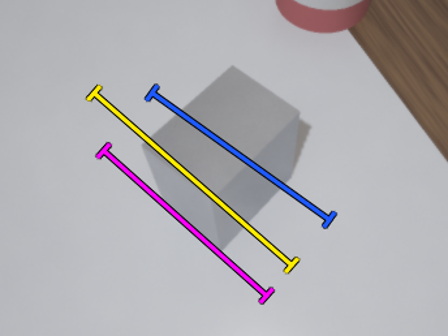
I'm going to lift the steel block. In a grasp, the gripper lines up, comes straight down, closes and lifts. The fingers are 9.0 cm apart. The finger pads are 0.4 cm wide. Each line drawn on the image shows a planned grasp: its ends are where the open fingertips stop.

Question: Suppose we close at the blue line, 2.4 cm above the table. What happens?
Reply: It's held firmly, and lifts cleanly.
